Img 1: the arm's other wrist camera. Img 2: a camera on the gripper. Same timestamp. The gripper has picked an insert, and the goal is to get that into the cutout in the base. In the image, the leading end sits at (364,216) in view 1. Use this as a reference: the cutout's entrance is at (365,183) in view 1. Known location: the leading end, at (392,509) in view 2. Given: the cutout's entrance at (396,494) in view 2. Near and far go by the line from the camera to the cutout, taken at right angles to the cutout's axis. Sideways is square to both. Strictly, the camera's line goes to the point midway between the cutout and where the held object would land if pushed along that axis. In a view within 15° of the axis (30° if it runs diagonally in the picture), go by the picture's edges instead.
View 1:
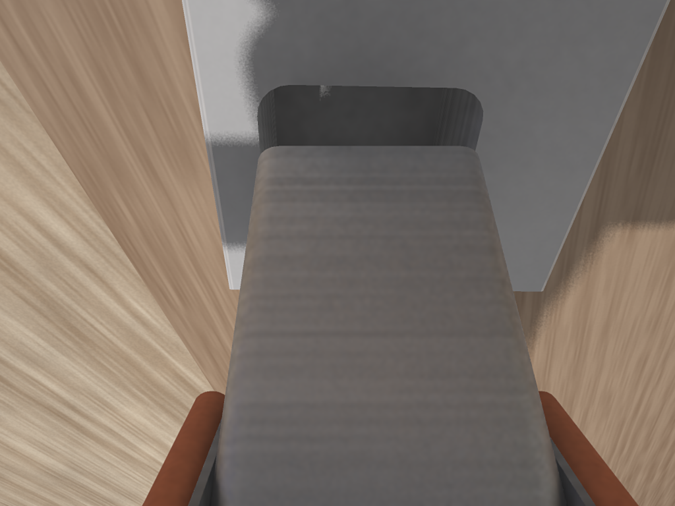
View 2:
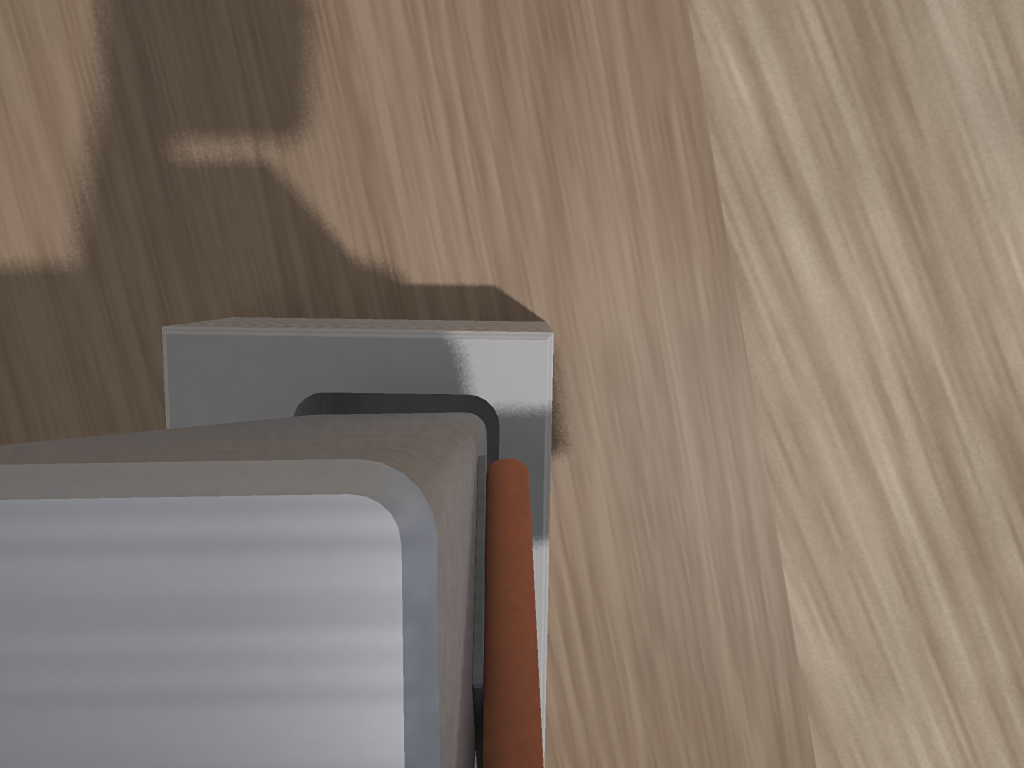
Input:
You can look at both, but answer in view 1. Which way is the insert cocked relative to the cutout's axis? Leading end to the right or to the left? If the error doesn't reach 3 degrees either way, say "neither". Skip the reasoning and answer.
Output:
neither
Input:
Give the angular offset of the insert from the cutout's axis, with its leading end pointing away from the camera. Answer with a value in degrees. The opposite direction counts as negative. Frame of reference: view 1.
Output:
-8.2
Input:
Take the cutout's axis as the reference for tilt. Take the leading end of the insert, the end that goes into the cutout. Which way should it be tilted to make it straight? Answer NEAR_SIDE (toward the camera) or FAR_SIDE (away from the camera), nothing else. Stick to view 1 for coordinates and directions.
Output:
FAR_SIDE
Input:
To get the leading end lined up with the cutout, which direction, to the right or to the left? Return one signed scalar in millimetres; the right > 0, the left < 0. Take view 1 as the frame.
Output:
+0.6
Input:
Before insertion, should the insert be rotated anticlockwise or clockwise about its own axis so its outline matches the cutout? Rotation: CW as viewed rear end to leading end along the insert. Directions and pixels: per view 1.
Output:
Clockwise
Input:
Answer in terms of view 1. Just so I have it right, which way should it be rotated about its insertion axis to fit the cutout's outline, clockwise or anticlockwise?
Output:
Clockwise
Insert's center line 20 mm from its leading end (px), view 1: (370,335)
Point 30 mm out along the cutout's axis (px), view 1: (380,333)
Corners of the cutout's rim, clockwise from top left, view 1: (254,84), (490,88), (449,258), (269,256)
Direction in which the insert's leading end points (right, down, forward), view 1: [0.00, -0.78, 0.62]
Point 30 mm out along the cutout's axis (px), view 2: (359,560)
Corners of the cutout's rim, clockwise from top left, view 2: (292,391), (499,395), (497,594), (296,590)
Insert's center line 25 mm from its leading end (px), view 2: (362,539)
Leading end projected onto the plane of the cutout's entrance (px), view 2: (400,494)
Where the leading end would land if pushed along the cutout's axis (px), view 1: (361,183)
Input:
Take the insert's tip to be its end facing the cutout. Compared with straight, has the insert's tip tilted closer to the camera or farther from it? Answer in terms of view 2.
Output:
Farther from the camera.
